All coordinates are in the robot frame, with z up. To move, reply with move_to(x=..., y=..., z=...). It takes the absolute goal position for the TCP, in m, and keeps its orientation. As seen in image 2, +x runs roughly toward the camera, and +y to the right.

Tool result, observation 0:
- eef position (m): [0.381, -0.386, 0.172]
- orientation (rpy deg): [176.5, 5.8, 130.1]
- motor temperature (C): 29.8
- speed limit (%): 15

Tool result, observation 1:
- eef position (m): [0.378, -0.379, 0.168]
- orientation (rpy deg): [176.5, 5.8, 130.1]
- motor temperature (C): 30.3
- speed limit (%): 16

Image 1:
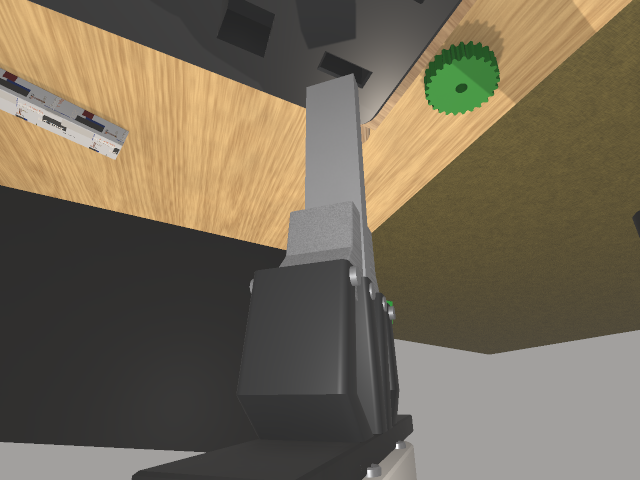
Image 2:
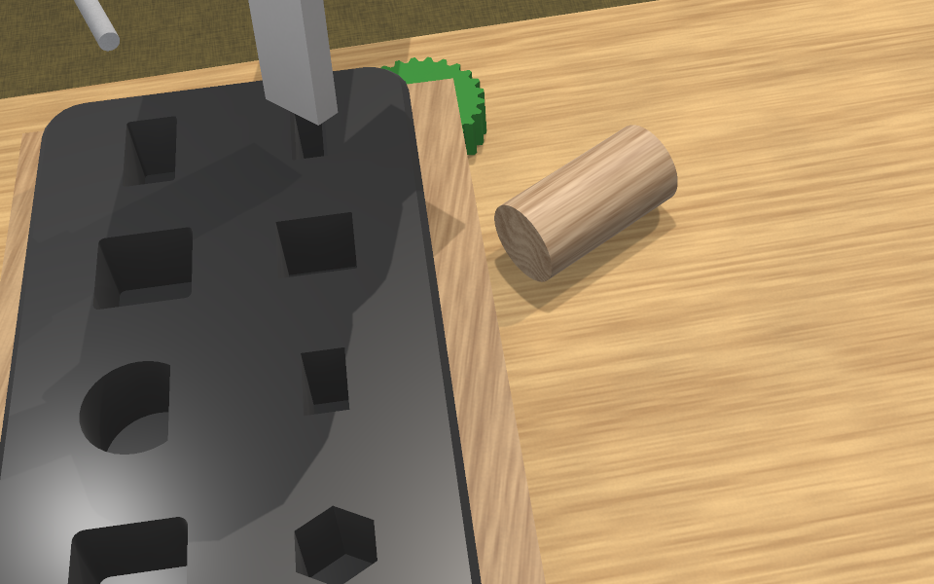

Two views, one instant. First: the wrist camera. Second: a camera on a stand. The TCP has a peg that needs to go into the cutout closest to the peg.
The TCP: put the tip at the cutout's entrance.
move_to(x=0.373, y=-0.379, z=0.156)
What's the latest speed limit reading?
16%
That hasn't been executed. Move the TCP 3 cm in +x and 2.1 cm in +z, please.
move_to(x=0.408, y=-0.379, z=0.189)
